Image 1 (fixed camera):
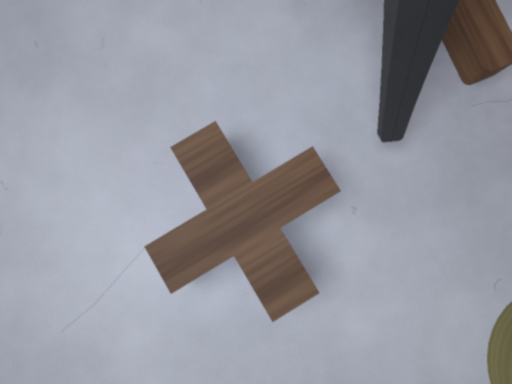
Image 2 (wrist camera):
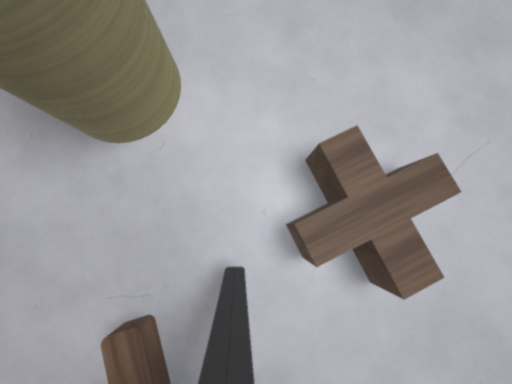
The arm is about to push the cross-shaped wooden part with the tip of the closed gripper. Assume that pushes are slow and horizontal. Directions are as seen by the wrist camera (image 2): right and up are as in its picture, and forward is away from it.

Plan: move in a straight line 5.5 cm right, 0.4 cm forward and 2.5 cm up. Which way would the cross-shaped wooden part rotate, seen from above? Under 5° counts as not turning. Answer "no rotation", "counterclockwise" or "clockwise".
no rotation
